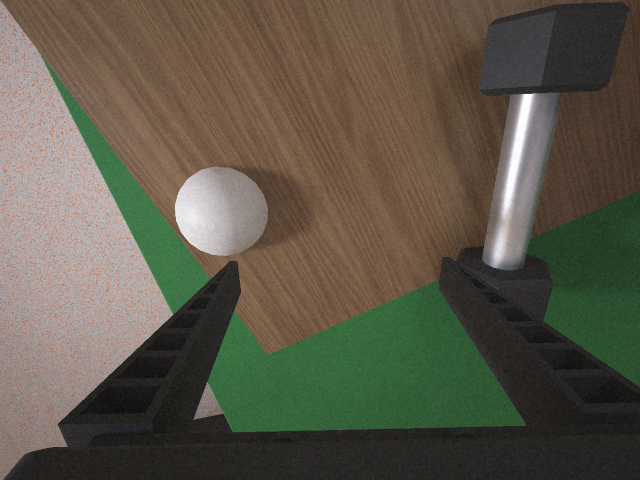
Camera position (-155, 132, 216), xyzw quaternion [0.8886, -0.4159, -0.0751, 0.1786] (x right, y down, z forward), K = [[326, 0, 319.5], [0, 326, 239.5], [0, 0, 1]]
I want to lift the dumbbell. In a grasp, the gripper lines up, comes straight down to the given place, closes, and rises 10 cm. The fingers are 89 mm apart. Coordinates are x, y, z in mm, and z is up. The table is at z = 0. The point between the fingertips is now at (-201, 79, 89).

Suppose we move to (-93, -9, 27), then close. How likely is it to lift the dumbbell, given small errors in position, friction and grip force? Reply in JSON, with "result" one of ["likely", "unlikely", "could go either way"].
{"result": "likely"}

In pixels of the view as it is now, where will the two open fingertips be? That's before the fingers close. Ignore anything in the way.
(489, 186) and (638, 184)

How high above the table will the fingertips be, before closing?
27 mm
